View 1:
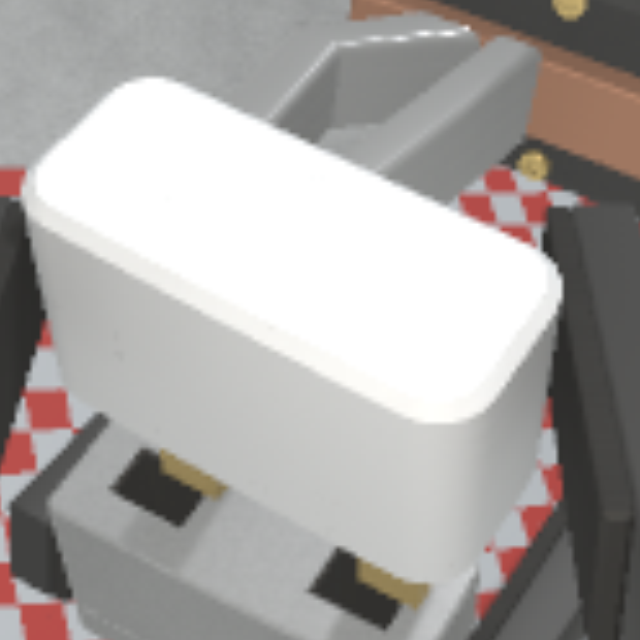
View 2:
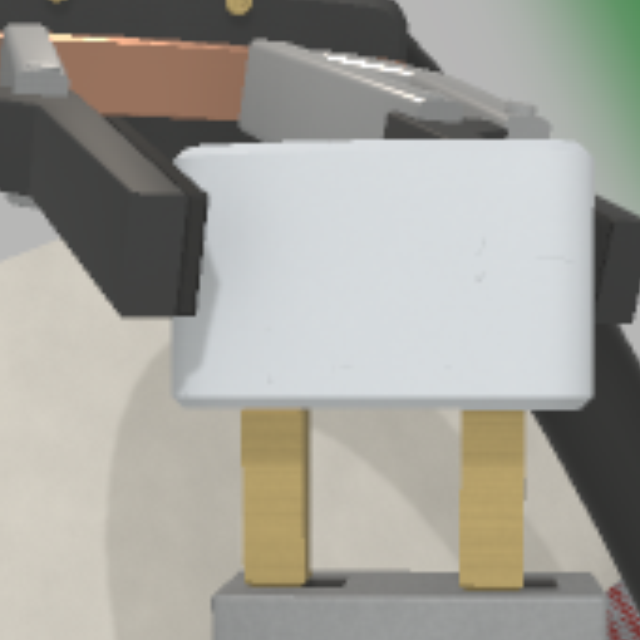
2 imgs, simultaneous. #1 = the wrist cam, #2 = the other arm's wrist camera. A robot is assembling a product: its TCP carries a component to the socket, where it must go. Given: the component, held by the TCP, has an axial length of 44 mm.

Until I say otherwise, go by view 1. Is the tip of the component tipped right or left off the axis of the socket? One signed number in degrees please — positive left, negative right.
0
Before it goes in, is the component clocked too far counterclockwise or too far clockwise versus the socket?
clockwise
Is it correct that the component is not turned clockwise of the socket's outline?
No
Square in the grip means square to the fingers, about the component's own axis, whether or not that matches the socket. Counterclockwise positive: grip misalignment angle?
-31°
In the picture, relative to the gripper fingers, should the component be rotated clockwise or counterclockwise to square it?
It should be rotated counterclockwise.
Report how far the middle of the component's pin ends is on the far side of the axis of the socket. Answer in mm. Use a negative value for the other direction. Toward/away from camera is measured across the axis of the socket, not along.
0.7
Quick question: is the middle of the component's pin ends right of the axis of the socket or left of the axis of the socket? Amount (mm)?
3.7 mm right
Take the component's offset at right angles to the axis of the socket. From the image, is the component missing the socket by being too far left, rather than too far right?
No
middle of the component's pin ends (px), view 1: (298, 527)
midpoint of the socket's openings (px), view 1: (259, 536)
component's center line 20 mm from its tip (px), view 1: (291, 408)
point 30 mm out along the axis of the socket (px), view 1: (243, 348)
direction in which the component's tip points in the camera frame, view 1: [-0.02, 0.74, 0.67]
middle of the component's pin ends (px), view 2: (384, 586)
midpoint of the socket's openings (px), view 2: (411, 583)
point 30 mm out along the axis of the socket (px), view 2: (411, 292)
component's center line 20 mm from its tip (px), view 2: (383, 389)
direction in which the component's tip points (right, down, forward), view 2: [-0.01, 0.99, 0.14]
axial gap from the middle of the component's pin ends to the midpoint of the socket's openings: 0.2 mm
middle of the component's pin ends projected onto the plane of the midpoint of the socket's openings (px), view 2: (384, 587)
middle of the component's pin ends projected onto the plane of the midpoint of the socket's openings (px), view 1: (298, 527)
